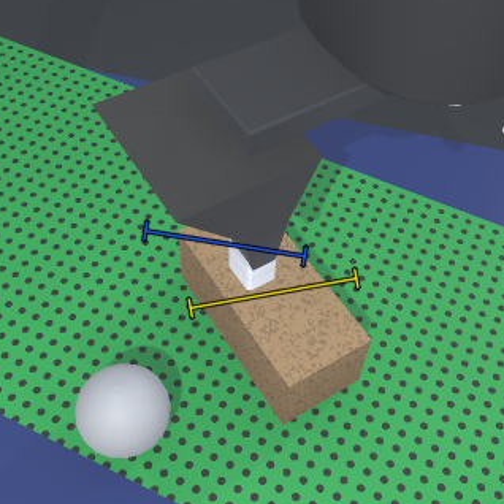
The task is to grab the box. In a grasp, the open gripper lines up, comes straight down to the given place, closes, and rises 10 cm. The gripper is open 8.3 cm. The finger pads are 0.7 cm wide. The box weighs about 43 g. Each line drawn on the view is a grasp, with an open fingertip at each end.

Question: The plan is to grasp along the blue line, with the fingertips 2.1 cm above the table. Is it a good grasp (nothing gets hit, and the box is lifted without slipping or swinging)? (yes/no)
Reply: no
